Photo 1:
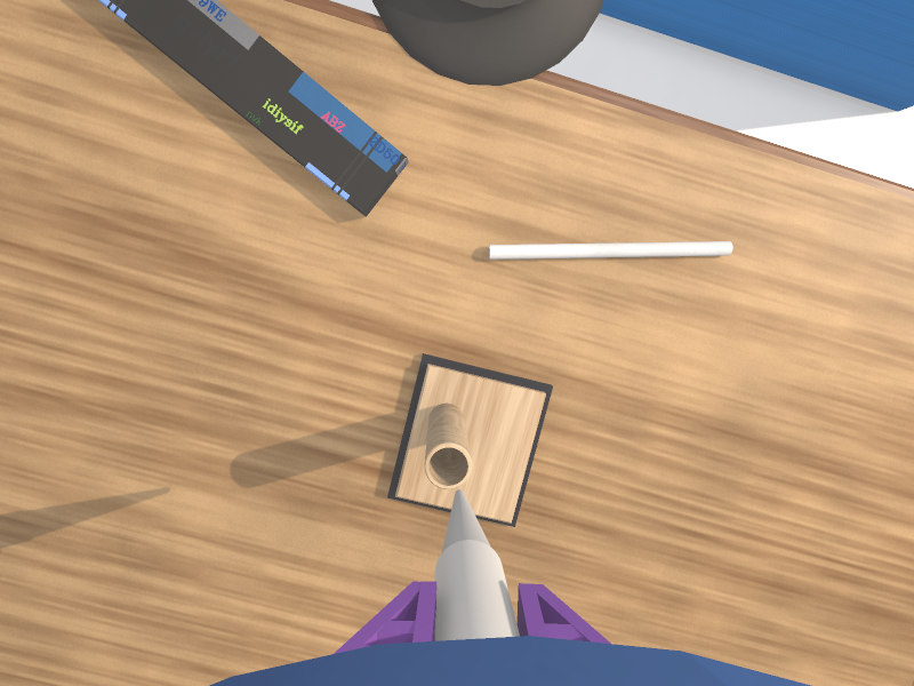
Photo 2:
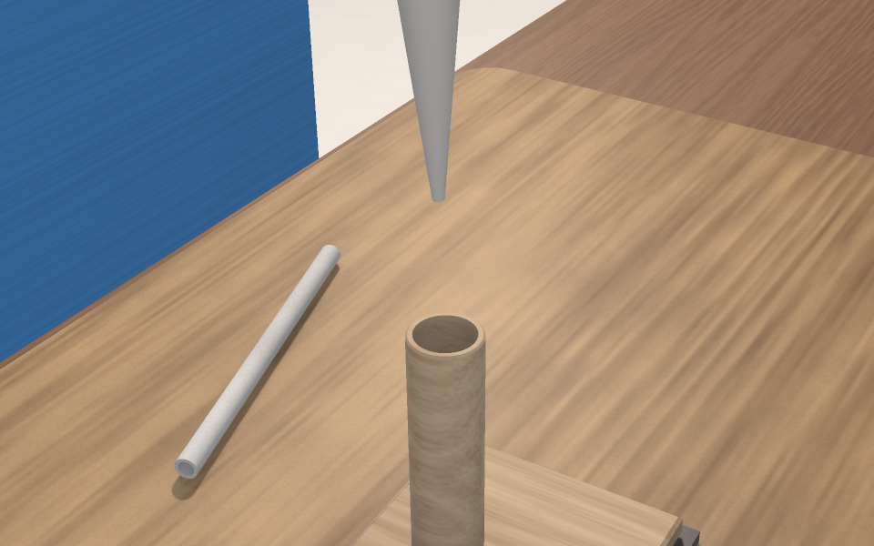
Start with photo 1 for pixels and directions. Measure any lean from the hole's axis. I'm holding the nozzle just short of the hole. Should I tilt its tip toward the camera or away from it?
Toward the camera.
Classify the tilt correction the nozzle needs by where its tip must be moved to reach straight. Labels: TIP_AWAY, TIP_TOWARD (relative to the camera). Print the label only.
TIP_TOWARD
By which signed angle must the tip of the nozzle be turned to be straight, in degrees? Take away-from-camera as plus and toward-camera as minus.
-2°
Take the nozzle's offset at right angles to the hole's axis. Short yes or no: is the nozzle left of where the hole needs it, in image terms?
No
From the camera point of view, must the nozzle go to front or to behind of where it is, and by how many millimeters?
To behind, 1.6 mm
